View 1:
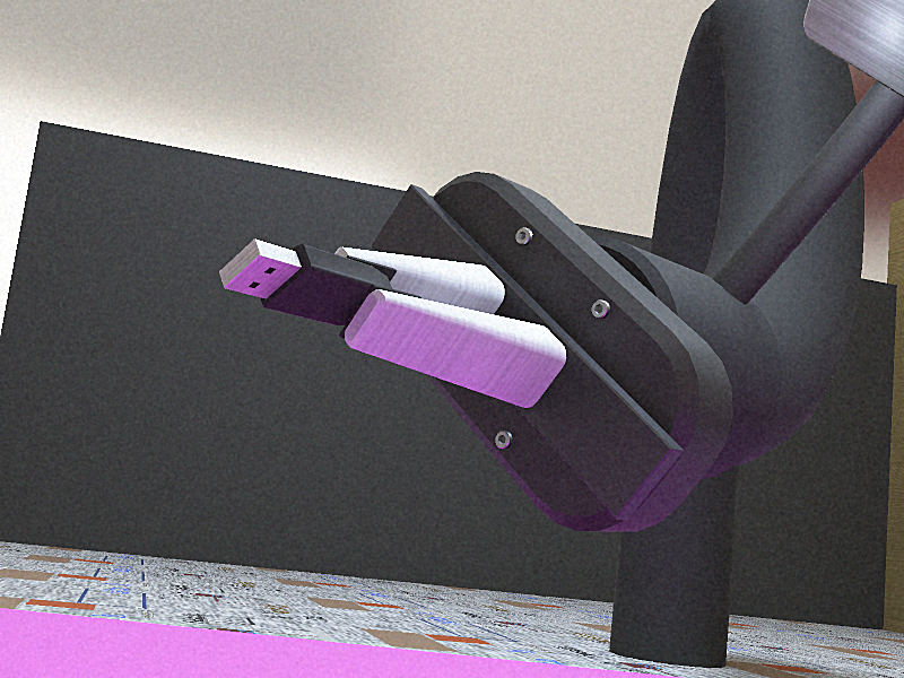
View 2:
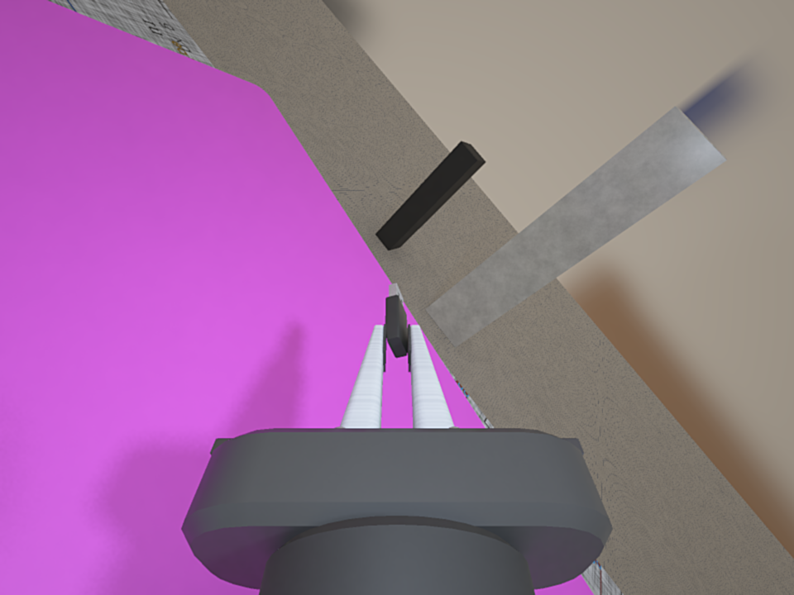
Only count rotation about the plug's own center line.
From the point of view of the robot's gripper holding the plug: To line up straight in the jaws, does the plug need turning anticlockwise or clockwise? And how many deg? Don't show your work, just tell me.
clockwise, 18.0 degrees
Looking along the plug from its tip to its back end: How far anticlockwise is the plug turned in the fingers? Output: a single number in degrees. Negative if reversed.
-18.0
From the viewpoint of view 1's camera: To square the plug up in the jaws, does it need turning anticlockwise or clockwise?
anticlockwise
